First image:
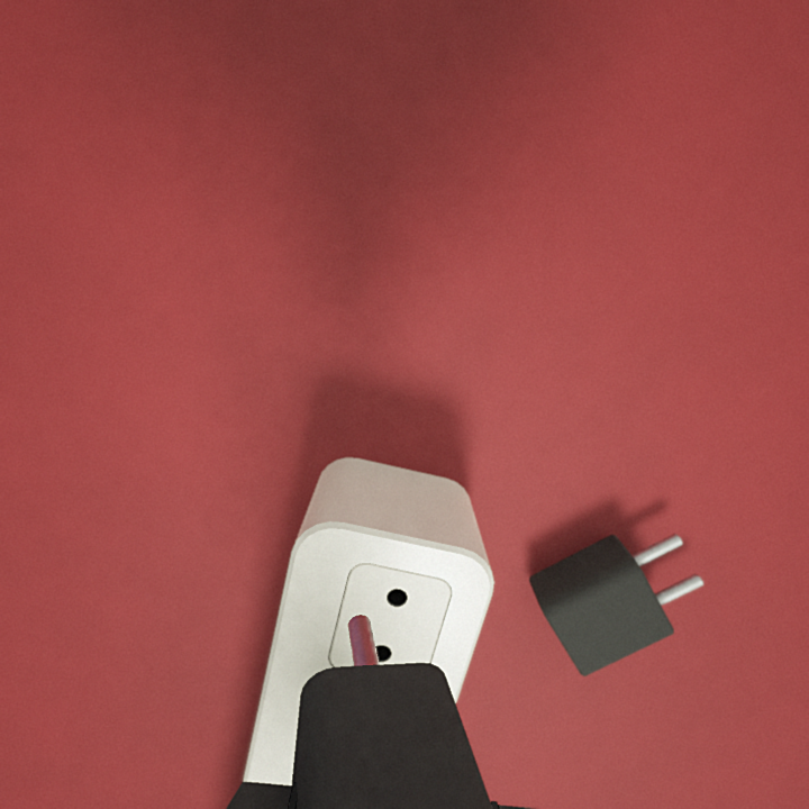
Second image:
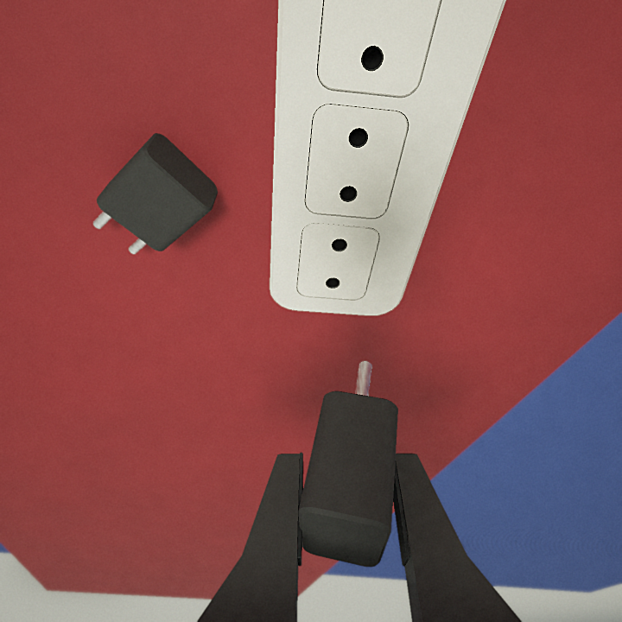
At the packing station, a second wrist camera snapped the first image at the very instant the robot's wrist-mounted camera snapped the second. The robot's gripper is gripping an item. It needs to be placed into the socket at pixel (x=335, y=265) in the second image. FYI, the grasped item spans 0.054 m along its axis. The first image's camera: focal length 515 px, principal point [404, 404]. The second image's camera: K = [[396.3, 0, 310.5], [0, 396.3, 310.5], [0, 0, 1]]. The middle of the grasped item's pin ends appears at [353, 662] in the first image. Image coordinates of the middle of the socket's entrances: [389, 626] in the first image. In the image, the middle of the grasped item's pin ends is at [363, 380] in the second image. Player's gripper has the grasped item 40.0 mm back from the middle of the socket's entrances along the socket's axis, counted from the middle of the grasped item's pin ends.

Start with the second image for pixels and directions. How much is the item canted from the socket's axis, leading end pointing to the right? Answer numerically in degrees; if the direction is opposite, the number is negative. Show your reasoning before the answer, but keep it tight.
Leading end at [363, 380]
50 mm back along its center line: [343, 525]
If it were straight, that would be at [380, 531]
The difference has a component of 36.0 px to the left
At about 3.65 px/mm, that's 36.0 / 3.65 = 9.9 mm
Its rear end leans asin(9.9 / 50) = 11° that way, so its leading end points to the right
Answer: 11
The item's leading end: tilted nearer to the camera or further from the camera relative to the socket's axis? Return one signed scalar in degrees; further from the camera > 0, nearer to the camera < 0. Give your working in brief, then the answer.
If it were straight, the item would be seen about 55° from end-on
It's seen about 53° from end-on
Its rear end leans 55 - 53 = 2° nearer to the camera, so its leading end points further from the camera
Answer: 2
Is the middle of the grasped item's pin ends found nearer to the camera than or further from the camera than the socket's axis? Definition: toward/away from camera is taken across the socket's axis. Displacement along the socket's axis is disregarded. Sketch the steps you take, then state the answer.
The second image: leading end at [363, 380], socket at [335, 265]
The first image: leading end at [353, 662], socket at [389, 626]
Let g be the gap along the axis, d the offset away from the second image's camera, and s the offset to the right in the second image
s ≈ 6.4 mm
In the second image it looks 42.7 mm out along the axis: 0.62 g + 0.79 d - 0.03 s = 42.7
In the first image it looks 6.7 mm out along the axis: 0.62 g - 0.78 d + 0.01 s = 6.7
Solving: g = 39.8 mm, d = 23.1 mm
Answer: Further
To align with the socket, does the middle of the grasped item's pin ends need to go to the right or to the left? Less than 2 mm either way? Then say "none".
Left
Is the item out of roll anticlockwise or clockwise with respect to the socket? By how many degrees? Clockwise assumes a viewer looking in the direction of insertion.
6° anticlockwise
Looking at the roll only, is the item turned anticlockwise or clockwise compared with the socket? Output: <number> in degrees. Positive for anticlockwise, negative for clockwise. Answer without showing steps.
6
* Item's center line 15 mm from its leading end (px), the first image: [363, 730]
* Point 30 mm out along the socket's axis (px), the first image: [386, 715]
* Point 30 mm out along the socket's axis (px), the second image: [339, 318]
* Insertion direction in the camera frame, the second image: [0.00, -0.70, 0.71]
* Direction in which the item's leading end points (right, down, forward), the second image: [0.20, -0.67, 0.71]
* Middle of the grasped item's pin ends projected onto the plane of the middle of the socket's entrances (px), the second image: [355, 305]
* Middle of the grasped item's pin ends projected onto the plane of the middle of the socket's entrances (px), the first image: [366, 553]
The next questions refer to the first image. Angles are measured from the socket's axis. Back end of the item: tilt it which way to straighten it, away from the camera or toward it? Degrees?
Toward the camera, 2°
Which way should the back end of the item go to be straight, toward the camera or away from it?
Toward the camera, by 2°.
